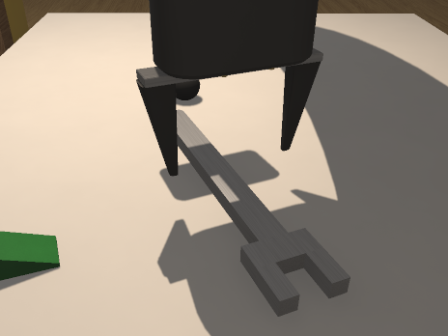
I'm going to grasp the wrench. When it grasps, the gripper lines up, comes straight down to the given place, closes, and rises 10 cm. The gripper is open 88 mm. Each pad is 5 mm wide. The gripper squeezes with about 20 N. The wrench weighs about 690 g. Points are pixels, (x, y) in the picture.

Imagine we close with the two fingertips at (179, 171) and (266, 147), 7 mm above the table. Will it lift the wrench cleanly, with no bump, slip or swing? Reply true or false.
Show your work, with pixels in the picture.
Way in: clear.
The fingers overlap it by 6 mm from their tips.
Width at the pads: 23 mm
Once gripped, the pads press on it about 10° from head-on.
Weight: about 690 g
Center of mass: (230, 190), 44 mm horizontally from the middle of where it's gripped
That's more twist than the pads can resist.
Answer: false
